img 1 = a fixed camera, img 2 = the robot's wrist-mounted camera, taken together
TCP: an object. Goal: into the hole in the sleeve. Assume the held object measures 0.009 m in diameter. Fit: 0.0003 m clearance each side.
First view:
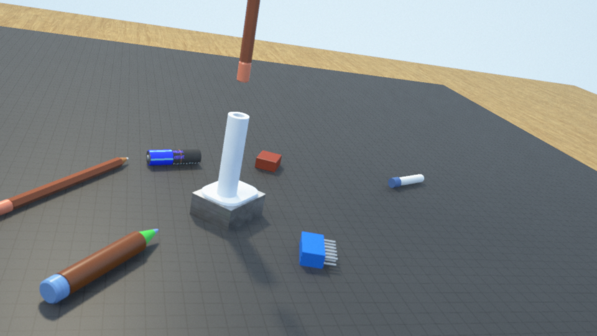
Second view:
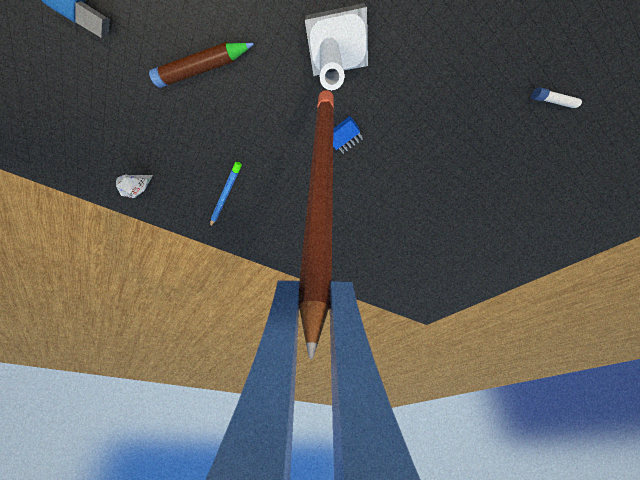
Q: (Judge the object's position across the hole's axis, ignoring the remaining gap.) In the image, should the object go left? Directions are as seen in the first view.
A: No

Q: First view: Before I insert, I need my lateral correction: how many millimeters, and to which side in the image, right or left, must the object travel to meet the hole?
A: 1.0 mm, right

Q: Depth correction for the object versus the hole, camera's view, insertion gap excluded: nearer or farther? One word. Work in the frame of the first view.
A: farther

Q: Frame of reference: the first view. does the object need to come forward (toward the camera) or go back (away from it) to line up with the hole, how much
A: back, 5.0 mm

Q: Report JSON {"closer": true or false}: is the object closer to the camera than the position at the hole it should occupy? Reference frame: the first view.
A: {"closer": true}

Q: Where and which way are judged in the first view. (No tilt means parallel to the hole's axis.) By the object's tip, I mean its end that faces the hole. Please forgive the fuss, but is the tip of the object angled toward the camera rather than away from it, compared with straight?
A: No
